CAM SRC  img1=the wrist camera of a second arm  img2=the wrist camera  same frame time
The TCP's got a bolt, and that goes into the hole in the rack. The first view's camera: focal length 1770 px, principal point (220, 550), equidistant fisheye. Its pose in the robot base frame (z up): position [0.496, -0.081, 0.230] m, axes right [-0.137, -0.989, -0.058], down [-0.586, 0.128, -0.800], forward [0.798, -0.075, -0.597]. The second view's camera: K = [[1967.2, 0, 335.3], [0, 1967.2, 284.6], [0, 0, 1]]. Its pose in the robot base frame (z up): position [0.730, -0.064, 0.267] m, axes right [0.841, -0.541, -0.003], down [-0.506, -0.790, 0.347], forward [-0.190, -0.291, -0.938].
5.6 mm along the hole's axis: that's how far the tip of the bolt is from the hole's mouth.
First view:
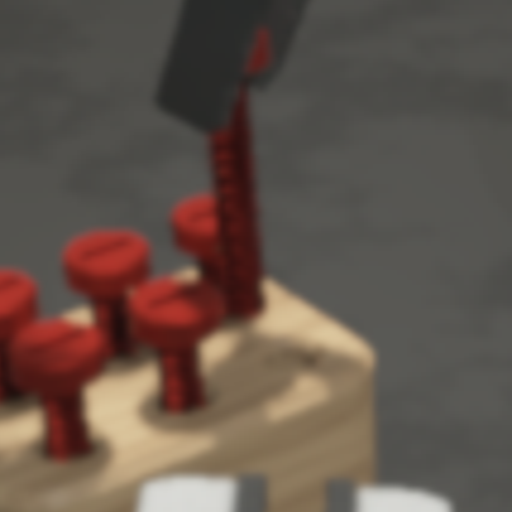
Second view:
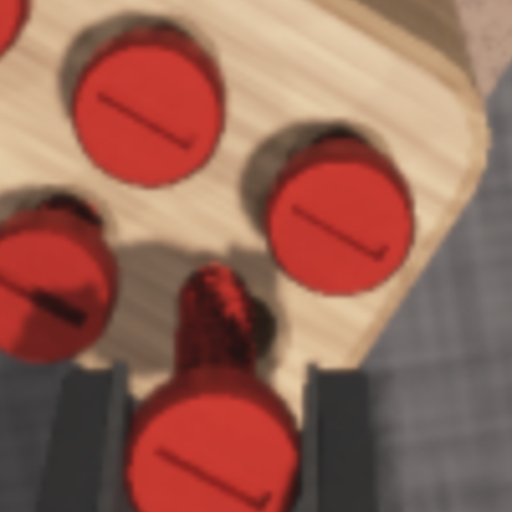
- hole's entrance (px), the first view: (289, 352)
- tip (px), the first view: (245, 312)
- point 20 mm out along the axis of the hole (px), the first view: (283, 211)
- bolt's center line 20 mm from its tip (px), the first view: (232, 163)
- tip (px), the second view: (214, 299)
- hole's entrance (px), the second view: (237, 334)
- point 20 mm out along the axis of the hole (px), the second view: (223, 435)
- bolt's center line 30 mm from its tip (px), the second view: (214, 435)
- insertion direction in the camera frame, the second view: [0.00, -0.35, 0.94]
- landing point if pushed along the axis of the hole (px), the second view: (218, 275)
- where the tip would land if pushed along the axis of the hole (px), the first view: (247, 350)
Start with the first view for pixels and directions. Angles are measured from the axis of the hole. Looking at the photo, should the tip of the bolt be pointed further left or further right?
It should be pointed further left.
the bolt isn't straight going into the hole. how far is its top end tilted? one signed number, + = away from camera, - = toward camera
+5°
